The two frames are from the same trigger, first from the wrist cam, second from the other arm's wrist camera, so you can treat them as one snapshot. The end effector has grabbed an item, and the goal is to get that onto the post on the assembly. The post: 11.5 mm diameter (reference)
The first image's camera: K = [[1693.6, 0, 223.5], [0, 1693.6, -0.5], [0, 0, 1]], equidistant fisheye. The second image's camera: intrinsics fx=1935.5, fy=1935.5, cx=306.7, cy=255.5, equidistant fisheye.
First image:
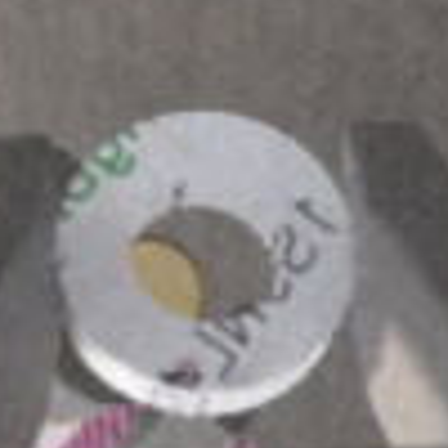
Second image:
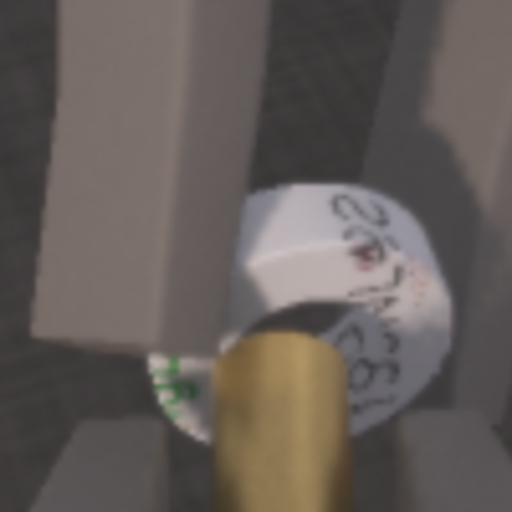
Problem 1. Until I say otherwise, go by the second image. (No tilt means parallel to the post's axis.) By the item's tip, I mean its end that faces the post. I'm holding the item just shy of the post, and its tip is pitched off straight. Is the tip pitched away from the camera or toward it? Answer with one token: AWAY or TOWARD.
TOWARD
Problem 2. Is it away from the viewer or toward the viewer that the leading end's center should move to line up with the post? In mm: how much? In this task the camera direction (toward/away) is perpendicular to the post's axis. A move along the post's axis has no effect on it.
Toward, 4 mm
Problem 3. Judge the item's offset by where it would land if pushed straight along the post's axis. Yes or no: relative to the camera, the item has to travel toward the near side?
Yes
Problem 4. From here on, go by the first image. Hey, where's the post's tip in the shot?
x=149, y=293
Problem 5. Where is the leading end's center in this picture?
x=199, y=276
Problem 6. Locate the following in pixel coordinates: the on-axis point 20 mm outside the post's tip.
x=187, y=266
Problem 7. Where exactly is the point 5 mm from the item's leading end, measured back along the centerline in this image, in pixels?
x=204, y=257
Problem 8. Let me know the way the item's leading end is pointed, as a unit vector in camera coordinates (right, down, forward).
[-0.11, 0.49, 0.87]
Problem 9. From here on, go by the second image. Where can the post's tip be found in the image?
x=279, y=363
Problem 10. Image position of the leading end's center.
x=306, y=355
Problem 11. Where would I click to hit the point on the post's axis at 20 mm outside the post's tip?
x=274, y=181
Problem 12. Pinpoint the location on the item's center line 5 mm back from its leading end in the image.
x=293, y=314
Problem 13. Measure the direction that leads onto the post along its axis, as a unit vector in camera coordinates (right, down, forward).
[0.03, 0.80, -0.61]
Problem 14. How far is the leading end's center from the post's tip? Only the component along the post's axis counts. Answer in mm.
3 mm
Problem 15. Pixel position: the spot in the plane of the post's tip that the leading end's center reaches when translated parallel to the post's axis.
x=307, y=386
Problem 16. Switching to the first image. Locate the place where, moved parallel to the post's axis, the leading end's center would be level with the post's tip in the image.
x=192, y=280
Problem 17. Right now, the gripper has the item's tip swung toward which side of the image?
Right
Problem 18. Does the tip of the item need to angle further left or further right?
Further left
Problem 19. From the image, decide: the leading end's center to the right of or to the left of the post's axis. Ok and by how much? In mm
Right, 4 mm
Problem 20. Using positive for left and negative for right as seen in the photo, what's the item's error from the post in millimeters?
-4 mm
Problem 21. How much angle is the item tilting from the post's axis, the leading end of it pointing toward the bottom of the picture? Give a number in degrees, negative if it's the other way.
13
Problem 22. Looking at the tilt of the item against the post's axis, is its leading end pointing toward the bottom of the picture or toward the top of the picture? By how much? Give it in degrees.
Down, 13°
